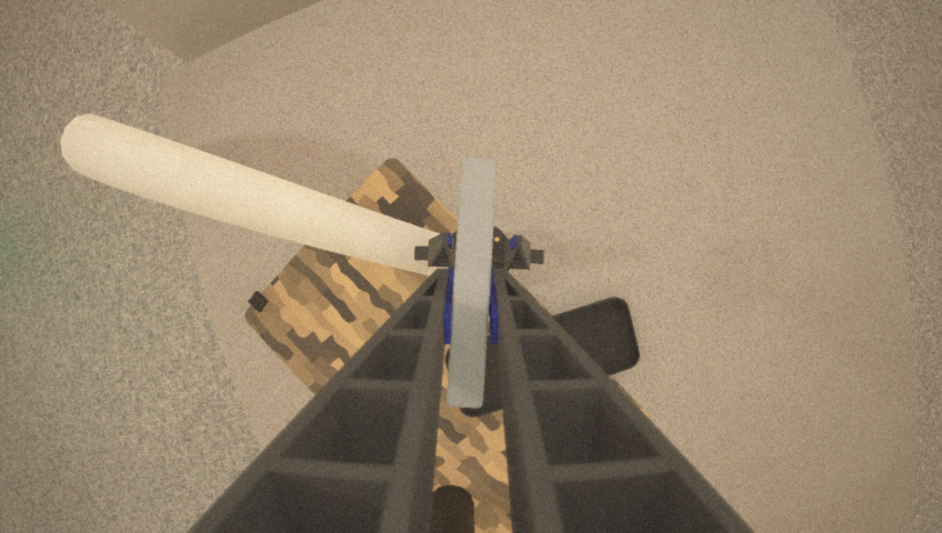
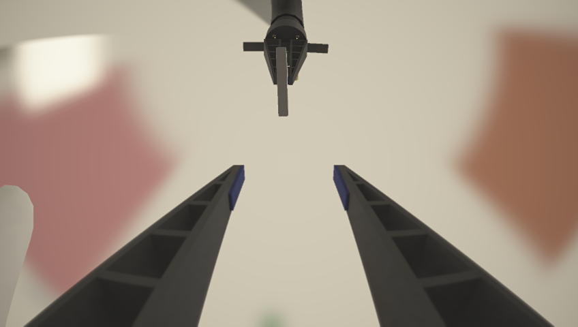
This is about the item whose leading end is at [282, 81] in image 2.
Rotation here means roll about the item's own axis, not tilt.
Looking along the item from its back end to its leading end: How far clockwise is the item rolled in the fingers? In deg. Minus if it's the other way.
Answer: +4

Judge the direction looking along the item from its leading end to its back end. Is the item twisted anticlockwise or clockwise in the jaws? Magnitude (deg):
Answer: 4° anticlockwise

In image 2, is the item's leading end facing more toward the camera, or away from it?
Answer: Toward
